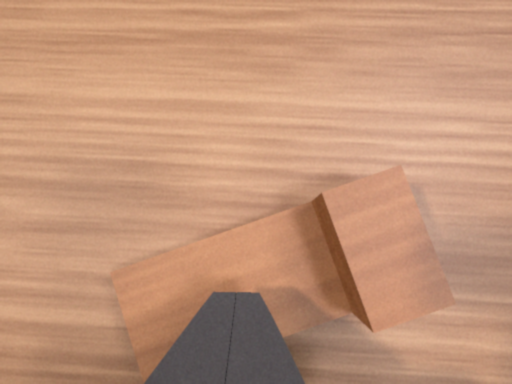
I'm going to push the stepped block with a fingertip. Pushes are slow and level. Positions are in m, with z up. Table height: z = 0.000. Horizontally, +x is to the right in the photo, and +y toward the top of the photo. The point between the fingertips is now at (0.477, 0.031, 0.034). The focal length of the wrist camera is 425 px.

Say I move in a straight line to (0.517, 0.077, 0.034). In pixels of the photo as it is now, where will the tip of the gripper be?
(364, 155)

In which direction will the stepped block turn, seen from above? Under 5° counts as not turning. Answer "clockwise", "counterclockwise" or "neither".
clockwise

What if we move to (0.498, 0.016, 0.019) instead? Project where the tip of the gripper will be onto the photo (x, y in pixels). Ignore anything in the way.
(301, 339)

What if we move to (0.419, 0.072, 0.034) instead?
(57, 171)

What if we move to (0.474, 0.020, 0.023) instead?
(229, 329)

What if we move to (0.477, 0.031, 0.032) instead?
(237, 301)

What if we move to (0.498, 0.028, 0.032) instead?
(305, 311)

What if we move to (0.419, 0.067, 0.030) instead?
(61, 188)

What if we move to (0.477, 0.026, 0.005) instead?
(243, 303)
